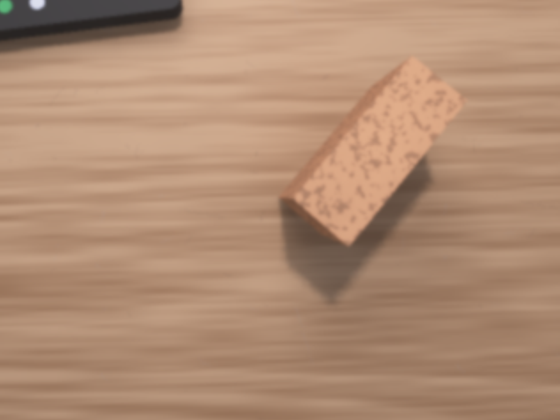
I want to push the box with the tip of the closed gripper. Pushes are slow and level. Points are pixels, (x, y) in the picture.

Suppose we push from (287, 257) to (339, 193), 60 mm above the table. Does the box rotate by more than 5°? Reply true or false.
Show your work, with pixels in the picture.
In the picture, it goes mostly up.
The center of mass is at (361, 154). Projected to the push's height, it's at (374, 150).
The push's line passes through the center of mass.
Pushing up, through the center of mass, slides it with almost no turn.
Answer: false
